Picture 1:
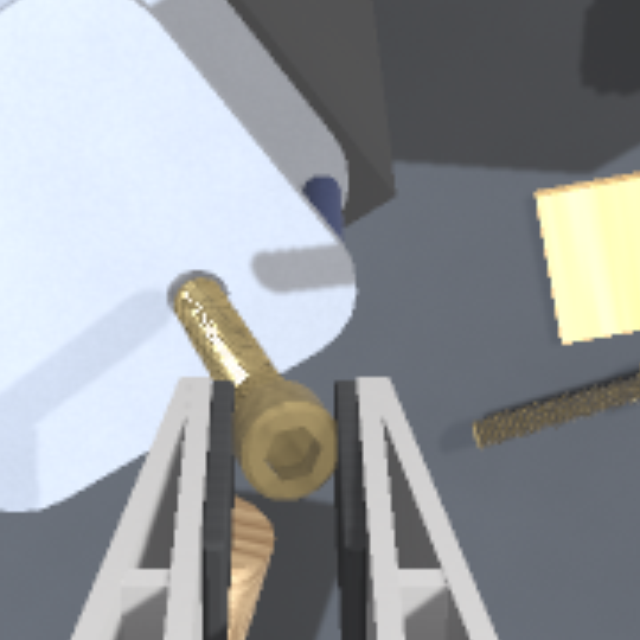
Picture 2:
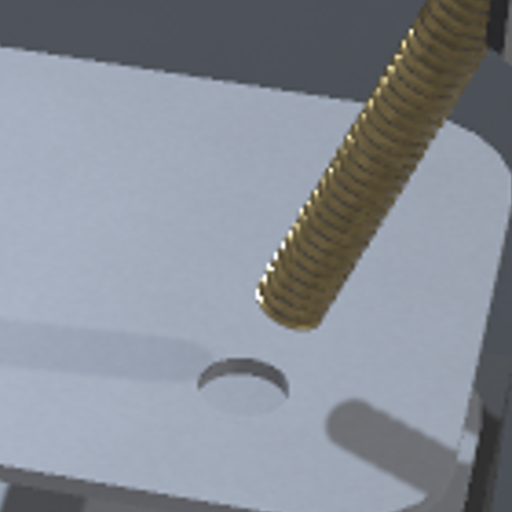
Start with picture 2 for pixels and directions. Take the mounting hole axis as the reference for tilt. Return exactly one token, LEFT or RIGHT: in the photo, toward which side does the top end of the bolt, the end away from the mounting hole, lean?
RIGHT
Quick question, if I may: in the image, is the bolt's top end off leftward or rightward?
It is off 21° rightward.
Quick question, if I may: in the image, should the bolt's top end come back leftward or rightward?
It should come back 21° leftward.
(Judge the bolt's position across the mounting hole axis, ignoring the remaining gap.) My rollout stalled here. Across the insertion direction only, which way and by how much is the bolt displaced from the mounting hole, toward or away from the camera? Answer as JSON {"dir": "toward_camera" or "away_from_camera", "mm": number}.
{"dir": "away_from_camera", "mm": 2.4}
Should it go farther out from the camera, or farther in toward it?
Farther in toward the camera, 2.4 mm.
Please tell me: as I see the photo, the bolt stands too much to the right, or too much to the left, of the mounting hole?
Too much to the right
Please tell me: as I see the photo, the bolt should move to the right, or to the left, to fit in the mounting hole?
To the left
